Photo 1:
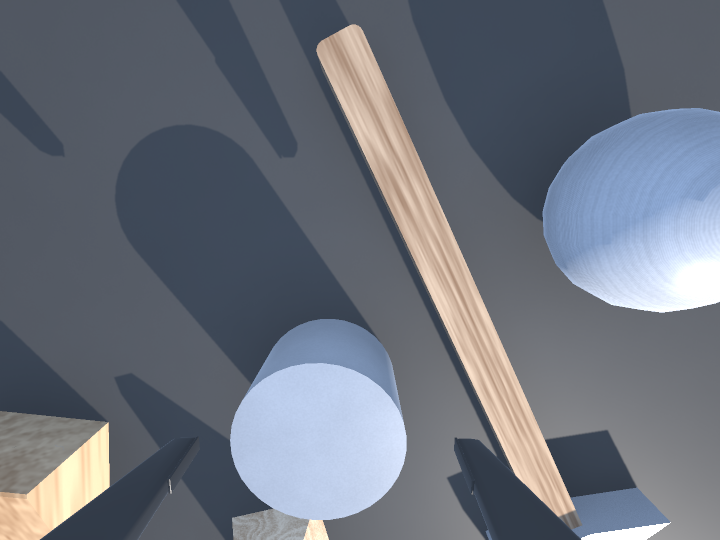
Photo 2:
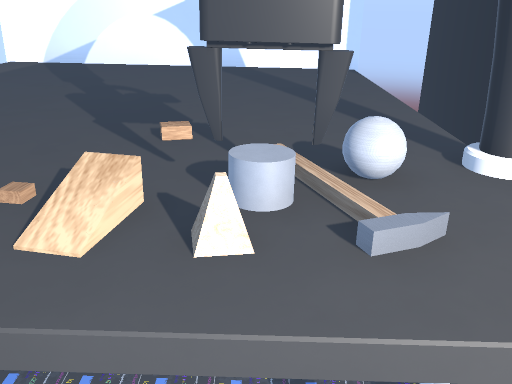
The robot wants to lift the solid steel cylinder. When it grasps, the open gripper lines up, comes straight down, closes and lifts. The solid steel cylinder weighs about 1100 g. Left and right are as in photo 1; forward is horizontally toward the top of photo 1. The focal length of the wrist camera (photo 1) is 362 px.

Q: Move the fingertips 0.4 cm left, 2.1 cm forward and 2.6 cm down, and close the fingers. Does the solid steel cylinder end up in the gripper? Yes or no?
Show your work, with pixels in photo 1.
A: Open fingertips: (212, 348) and (428, 349)
Their height above the table: 2.8 cm
Way in: clear.
The fingers overlap it by 1.8 cm from their tips.
They only catch its edge, so the first finger pushes it aside.
Answer: No
